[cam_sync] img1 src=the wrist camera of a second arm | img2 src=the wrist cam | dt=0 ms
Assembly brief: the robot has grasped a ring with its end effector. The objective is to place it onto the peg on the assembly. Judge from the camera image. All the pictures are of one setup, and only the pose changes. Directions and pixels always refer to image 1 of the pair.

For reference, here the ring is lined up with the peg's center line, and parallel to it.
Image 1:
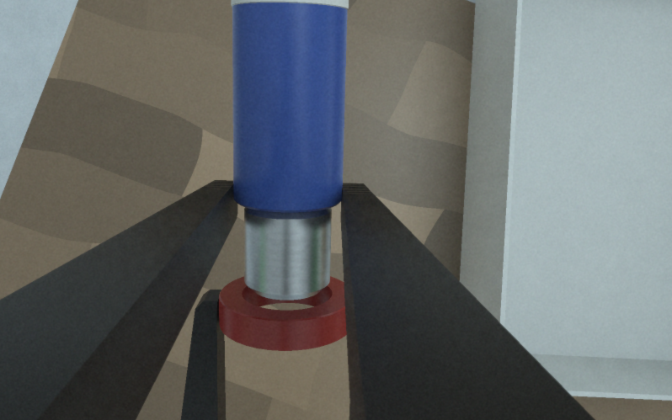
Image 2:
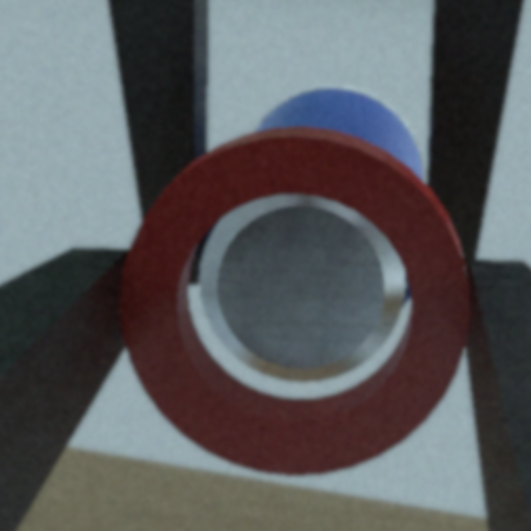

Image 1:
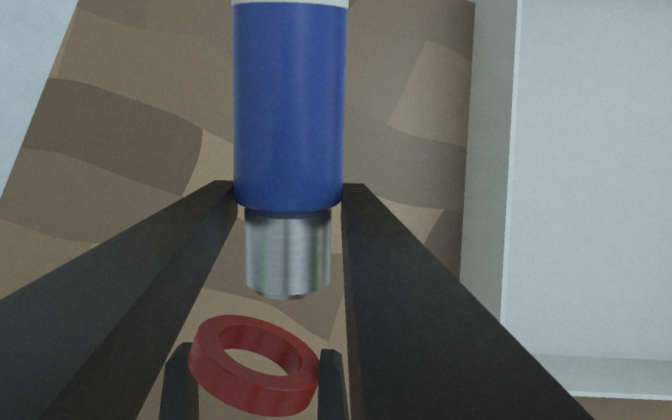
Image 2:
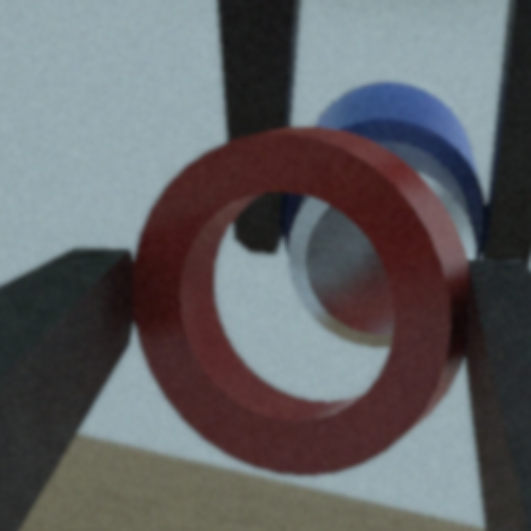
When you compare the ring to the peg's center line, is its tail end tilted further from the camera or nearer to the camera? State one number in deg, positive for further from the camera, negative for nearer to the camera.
+2
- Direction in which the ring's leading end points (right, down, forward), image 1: [0.37, -0.91, -0.17]

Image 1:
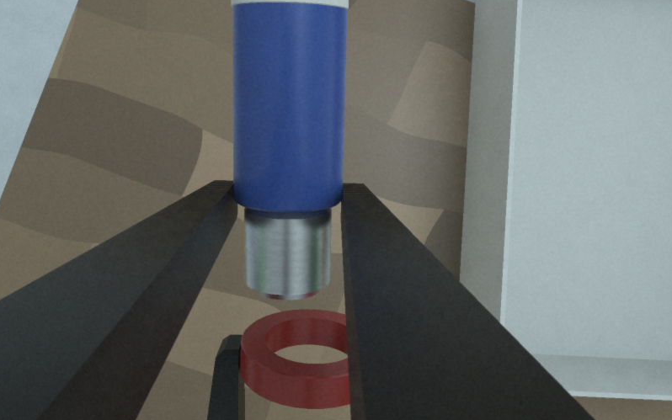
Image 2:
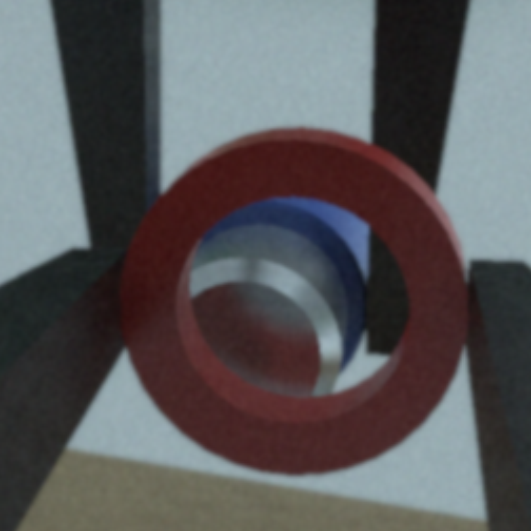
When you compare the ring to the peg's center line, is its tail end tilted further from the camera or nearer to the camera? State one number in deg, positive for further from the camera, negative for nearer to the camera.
+2
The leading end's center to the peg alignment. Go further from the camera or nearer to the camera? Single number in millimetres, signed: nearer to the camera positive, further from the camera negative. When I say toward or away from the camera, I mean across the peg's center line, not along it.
-9.8
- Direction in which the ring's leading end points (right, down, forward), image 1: [0.06, -0.97, -0.22]
